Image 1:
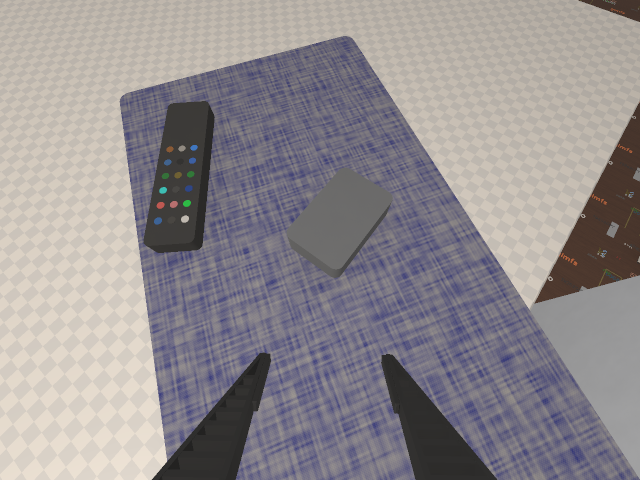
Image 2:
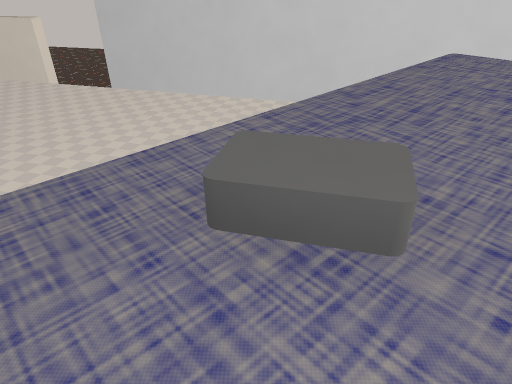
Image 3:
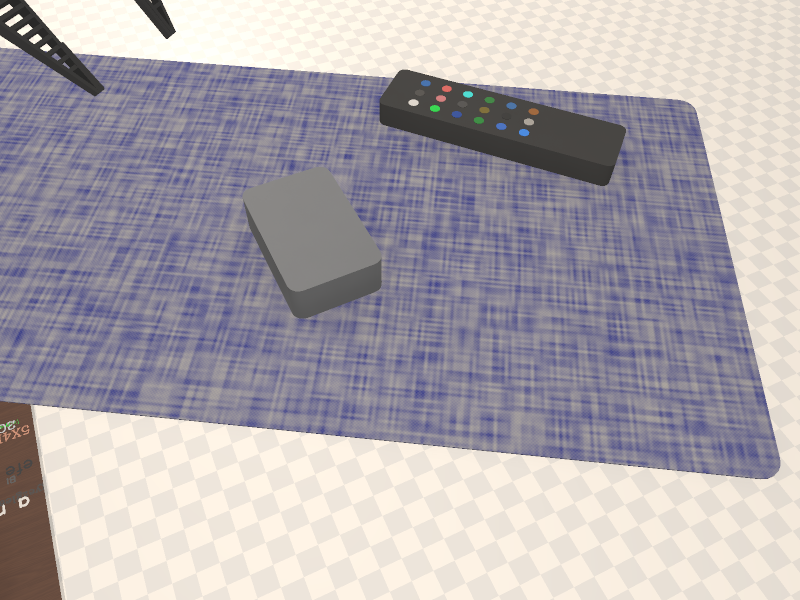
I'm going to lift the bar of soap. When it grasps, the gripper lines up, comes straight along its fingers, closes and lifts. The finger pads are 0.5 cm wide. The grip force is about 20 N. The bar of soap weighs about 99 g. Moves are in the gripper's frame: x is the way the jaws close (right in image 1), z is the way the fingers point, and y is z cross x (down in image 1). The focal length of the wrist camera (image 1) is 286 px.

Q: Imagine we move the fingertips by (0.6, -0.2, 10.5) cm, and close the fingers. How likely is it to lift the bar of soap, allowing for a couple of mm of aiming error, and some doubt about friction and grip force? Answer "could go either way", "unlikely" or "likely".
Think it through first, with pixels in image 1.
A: Open fingertips: (300, 270) and (365, 270)
Their height above the table: 0.9 cm
Way in: clear.
The fingers overlap it by 0.9 cm from their tips.
They meet a corner or a slope.
That's too steep for friction to hold.
Answer: unlikely

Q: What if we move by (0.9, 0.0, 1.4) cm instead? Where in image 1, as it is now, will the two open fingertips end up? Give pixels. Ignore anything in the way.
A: (291, 339) and (392, 340)

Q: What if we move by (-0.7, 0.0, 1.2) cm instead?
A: (262, 342) and (365, 343)

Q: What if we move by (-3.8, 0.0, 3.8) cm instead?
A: (222, 314) and (309, 315)

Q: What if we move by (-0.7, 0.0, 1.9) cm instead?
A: (263, 334) and (361, 335)
